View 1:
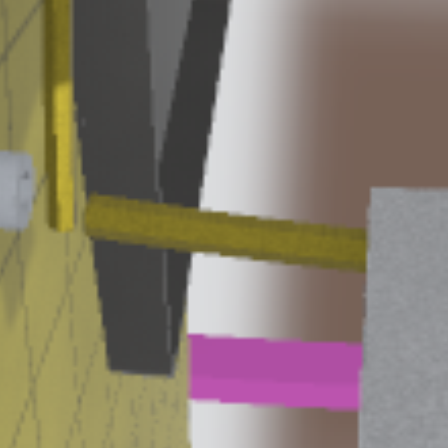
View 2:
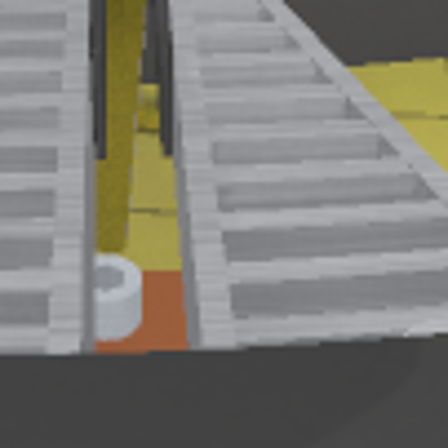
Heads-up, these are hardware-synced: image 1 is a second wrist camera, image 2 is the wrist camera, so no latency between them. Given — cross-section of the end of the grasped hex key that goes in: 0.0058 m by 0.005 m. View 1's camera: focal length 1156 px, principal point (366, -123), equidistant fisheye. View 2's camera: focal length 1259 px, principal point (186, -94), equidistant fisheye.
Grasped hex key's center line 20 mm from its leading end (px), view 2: (116, 130)
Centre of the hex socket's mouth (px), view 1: (25, 192)
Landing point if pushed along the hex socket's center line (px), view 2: (109, 290)
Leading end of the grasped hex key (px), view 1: (86, 214)
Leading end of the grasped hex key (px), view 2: (108, 243)
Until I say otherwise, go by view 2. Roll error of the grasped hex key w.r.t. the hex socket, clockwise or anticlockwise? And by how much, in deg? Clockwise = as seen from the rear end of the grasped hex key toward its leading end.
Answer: Unclear from this view: probably between 20° clockwise and 14° anticlockwise. A closer look or another angle would help.
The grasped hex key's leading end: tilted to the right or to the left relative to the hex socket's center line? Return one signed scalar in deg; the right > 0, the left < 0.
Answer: -4
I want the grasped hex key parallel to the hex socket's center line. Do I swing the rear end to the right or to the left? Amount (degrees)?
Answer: 4° left
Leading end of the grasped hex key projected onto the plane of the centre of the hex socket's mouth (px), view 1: (20, 208)
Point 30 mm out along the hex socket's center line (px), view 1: (247, 210)
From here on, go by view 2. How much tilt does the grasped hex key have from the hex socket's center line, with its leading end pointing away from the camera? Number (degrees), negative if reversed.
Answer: 1
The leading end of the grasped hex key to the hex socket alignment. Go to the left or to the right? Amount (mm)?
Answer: 0.5 mm left
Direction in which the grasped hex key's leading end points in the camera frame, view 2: [-0.09, 0.90, 0.43]
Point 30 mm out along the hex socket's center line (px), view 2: (102, 110)
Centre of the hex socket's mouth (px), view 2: (105, 277)
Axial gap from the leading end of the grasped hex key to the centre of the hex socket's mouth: 9.0 mm
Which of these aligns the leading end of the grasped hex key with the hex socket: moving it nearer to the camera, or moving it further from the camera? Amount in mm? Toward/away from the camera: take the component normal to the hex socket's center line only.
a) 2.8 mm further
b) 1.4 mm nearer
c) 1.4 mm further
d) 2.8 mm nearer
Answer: a
